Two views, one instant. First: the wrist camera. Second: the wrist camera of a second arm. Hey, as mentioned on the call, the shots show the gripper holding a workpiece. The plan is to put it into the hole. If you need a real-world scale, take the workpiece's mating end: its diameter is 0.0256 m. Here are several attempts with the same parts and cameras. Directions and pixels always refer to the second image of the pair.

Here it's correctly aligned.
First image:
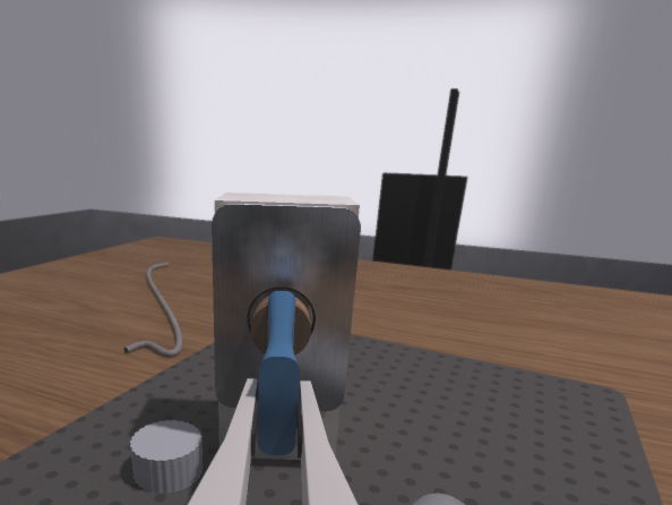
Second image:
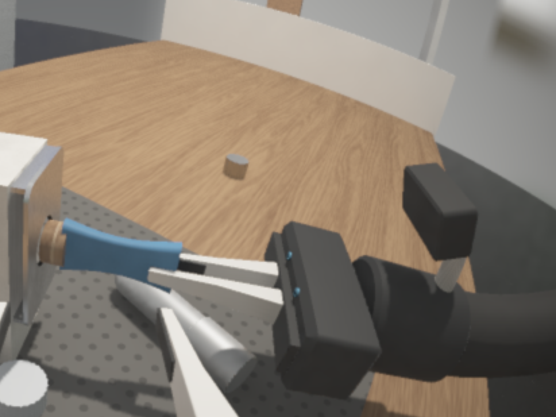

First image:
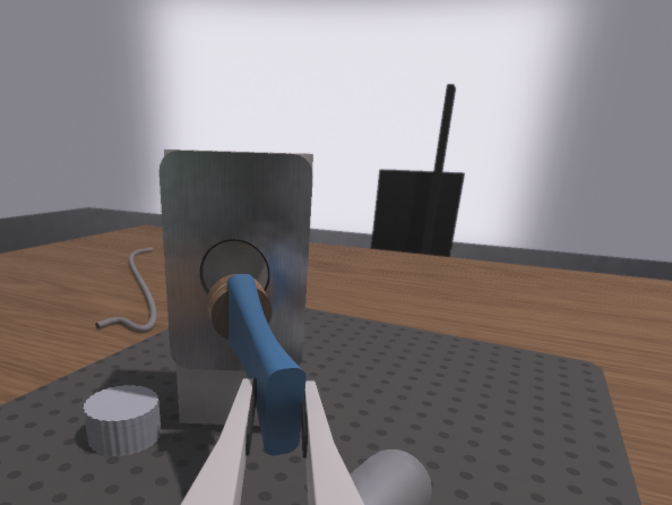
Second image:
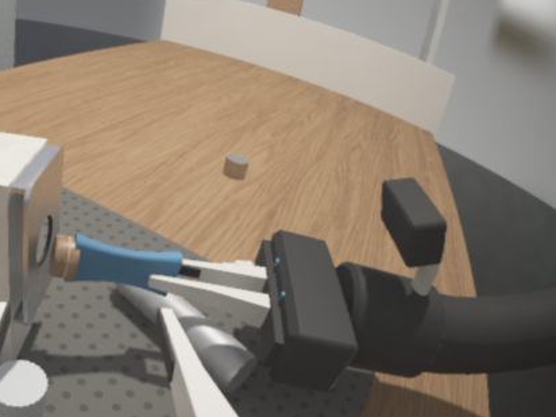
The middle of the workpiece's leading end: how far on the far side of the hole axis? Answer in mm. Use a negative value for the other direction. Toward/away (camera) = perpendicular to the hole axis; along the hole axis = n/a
7
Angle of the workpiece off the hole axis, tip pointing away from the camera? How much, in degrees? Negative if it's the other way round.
-18.9
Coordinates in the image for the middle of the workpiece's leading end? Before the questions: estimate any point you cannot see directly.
[52, 255]
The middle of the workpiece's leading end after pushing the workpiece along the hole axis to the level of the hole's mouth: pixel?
[44, 253]

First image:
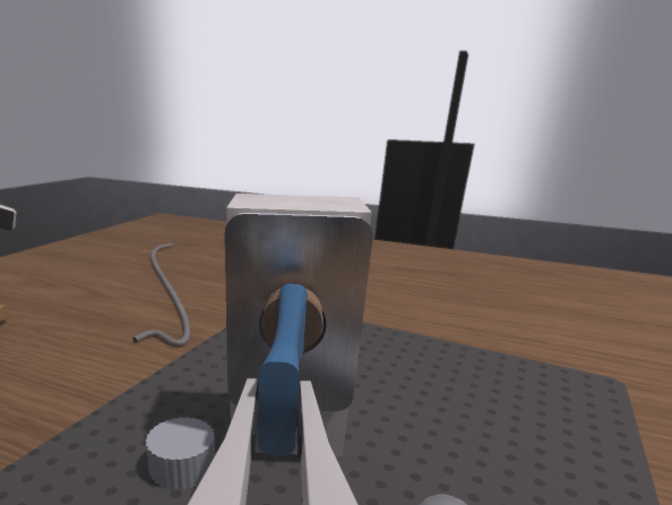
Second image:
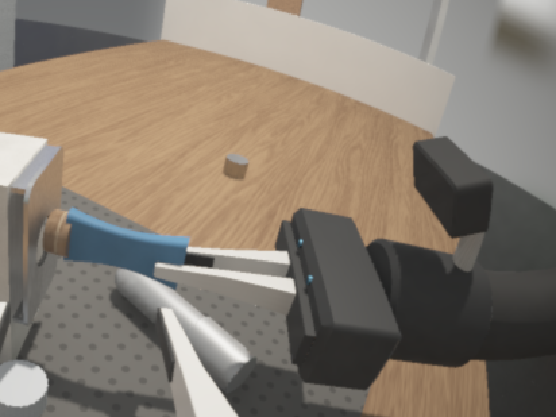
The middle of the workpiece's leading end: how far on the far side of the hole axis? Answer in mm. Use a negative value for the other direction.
-5
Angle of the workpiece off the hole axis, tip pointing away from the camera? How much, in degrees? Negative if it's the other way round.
3.2
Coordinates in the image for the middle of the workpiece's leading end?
[50, 230]
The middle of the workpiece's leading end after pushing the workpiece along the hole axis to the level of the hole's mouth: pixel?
[45, 229]
